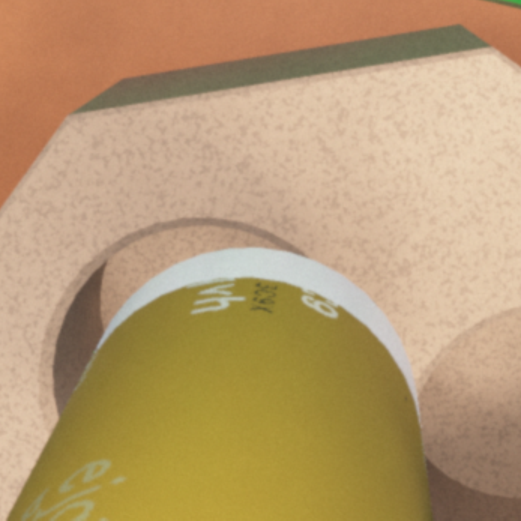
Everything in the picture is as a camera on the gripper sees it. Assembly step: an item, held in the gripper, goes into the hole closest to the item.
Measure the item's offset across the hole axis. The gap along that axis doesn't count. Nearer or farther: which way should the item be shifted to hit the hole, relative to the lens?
Farther
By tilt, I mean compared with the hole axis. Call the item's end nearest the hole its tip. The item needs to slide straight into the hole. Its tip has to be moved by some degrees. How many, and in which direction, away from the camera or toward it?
4 degrees, away from the camera.
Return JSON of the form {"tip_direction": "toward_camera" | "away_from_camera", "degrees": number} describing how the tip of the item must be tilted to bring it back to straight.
{"tip_direction": "away_from_camera", "degrees": 4}
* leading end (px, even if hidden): (252, 404)
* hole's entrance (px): (201, 380)
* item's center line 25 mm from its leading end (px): (236, 493)
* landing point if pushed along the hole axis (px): (261, 354)
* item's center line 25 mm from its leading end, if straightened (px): (238, 481)
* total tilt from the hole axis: 4 deg
